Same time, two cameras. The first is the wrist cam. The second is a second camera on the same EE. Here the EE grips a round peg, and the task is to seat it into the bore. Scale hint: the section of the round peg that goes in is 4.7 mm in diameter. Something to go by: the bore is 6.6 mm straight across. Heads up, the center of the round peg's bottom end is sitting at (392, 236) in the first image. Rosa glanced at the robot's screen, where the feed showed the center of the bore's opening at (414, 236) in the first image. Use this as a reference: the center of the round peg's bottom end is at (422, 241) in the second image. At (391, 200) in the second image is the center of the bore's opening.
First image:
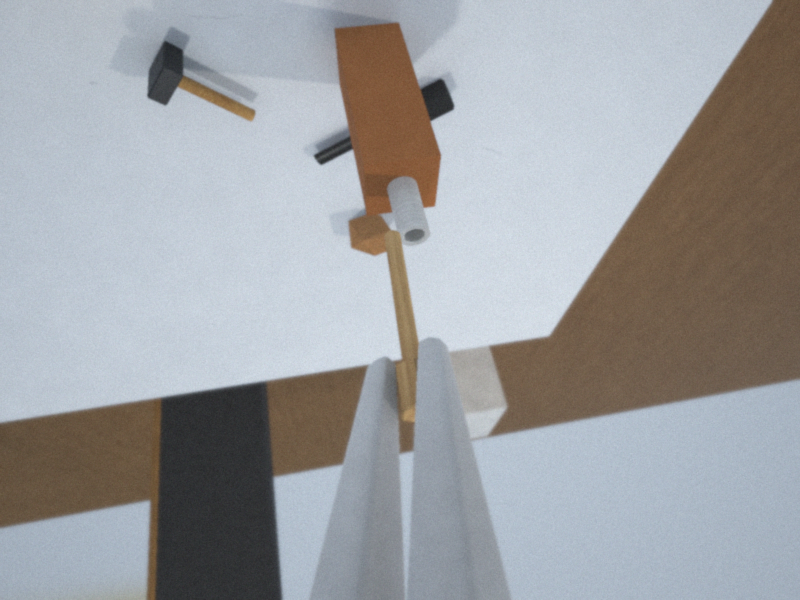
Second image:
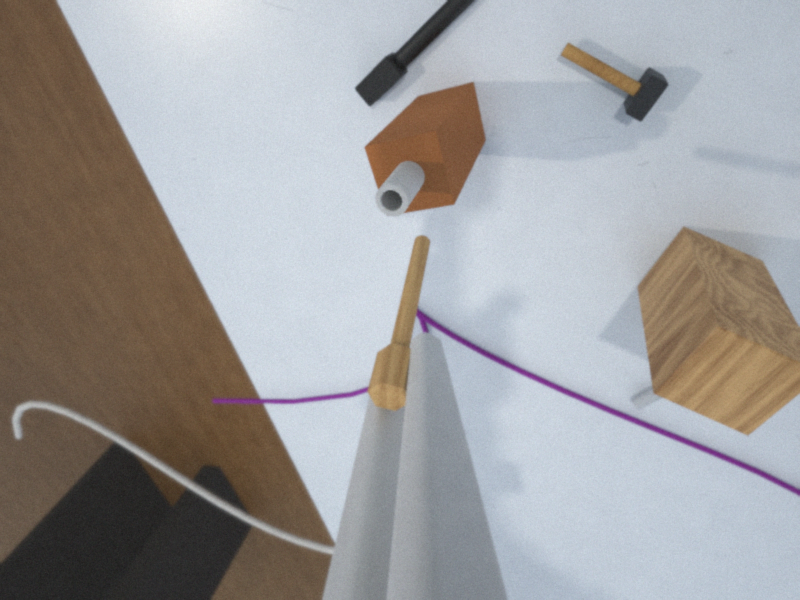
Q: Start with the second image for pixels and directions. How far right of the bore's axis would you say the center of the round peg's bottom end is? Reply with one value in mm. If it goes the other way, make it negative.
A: 11.5

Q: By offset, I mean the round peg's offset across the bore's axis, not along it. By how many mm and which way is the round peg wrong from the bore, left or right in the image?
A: 11.5 mm right

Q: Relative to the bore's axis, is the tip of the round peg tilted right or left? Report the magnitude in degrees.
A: left, 7°

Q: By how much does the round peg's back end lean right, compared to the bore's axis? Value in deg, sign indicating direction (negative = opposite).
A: 7

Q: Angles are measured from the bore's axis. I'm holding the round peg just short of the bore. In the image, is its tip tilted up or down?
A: Up

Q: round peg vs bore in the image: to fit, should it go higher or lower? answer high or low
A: high

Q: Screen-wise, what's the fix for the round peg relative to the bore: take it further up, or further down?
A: Take it further up on the screen.
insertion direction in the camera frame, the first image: [-0.20, -0.85, 0.48]
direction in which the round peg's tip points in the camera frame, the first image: [-0.12, -0.77, 0.63]
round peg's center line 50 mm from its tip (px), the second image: (394, 372)
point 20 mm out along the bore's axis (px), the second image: (369, 230)
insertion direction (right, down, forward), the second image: [0.27, -0.55, 0.79]
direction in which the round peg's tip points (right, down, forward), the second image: [0.15, -0.67, 0.73]
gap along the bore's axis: 7.2 mm
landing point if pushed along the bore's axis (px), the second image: (428, 230)
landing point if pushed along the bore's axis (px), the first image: (388, 216)

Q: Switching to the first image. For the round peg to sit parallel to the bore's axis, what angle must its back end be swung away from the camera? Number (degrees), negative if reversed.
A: 10

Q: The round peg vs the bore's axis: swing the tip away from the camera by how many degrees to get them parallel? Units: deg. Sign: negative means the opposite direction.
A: -10

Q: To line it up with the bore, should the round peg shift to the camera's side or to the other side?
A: the other side

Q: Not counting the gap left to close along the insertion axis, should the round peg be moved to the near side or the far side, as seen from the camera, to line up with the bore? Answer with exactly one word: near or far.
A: far
